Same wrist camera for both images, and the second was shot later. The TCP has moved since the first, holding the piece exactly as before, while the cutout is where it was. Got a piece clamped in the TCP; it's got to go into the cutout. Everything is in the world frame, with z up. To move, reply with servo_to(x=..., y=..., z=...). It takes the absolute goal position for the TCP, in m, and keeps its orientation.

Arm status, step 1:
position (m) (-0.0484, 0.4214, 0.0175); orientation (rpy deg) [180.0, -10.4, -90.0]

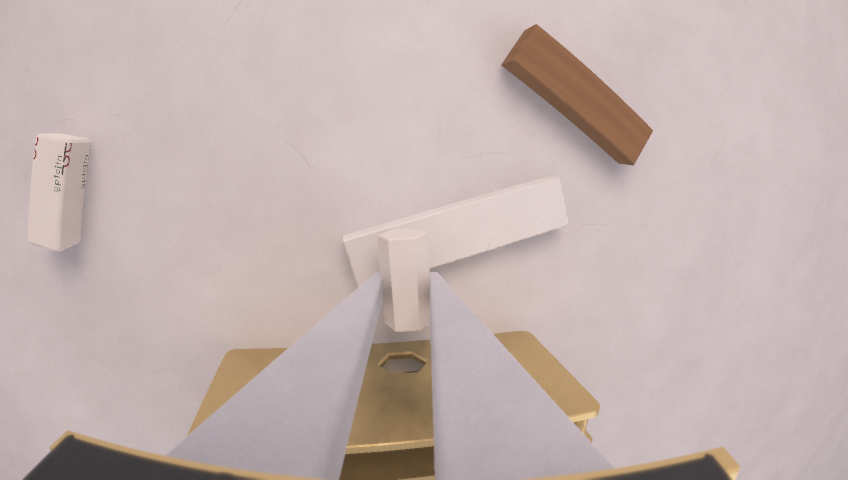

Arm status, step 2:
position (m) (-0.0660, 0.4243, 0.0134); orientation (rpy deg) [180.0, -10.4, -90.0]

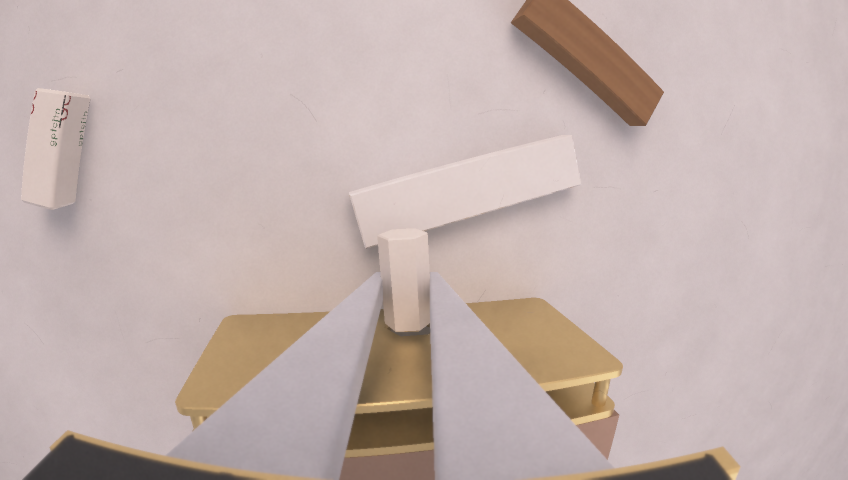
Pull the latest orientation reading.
[180.0, -10.4, -90.0]
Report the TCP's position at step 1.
(-0.0484, 0.4214, 0.0175)
